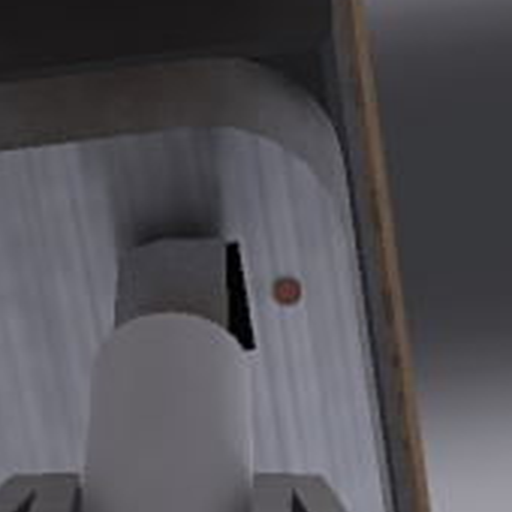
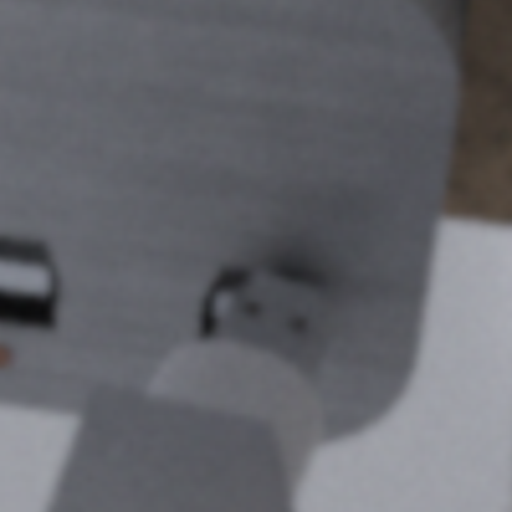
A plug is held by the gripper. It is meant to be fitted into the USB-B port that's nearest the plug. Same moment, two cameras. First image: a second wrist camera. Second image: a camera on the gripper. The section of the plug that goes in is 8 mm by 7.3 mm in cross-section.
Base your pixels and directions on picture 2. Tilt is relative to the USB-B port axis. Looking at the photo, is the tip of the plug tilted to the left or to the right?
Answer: To the right.
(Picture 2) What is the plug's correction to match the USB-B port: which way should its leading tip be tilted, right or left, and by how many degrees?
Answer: Left, 8 degrees
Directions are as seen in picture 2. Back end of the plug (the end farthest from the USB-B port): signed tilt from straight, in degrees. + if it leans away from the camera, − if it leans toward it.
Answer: 2°
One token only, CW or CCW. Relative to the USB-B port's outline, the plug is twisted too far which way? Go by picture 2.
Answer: CW
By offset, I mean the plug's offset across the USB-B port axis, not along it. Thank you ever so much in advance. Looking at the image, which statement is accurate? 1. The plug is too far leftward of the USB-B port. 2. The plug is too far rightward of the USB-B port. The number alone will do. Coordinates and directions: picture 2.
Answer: 2
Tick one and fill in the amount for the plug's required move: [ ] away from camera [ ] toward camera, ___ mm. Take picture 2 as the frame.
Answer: Away from camera, 1.1 mm
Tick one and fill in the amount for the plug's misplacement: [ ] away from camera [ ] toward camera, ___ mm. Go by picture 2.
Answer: Toward camera, 1.1 mm
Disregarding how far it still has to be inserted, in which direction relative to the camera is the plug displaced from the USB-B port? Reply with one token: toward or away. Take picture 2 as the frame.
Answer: toward
